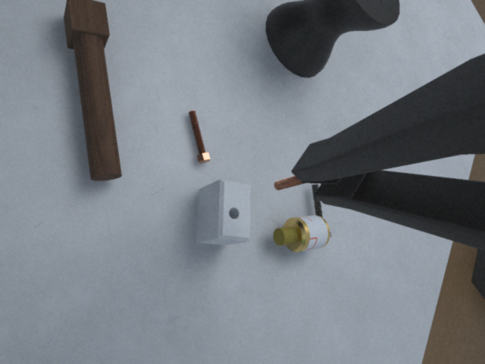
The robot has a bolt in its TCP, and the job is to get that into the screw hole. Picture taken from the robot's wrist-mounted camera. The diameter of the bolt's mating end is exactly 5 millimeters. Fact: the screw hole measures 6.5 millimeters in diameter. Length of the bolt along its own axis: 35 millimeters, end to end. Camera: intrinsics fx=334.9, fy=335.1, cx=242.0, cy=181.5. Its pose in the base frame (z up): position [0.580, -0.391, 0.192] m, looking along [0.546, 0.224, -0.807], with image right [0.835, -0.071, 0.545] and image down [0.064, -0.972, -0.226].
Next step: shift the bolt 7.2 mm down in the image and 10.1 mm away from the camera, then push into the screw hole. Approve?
Not yet. That move goes the wrong way. Swing the bolt's rear end 2.3 degrees up in the image, pivoting on its tip. Move the bolt 7.2 mm down in the image and 10.1 mm toward the camera. Then push it straight in.
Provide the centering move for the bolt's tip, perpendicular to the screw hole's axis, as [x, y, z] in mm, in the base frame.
[-7.7, -9.8, 0.0]
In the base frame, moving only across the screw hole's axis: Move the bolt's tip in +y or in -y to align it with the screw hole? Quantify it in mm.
9.8 mm -y
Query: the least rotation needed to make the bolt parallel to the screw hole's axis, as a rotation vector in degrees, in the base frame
[-2, -1, 0]
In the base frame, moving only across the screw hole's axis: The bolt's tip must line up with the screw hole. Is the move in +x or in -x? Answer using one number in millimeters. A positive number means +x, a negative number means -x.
-7.7
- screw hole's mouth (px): (234, 213)
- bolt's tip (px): (277, 185)
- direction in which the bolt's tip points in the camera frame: [-0.56, 0.19, 0.80]
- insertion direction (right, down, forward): [-0.54, 0.23, 0.81]
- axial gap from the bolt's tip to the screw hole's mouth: 31.5 mm
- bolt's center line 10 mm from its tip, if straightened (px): (290, 181)
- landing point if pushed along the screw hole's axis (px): (244, 197)
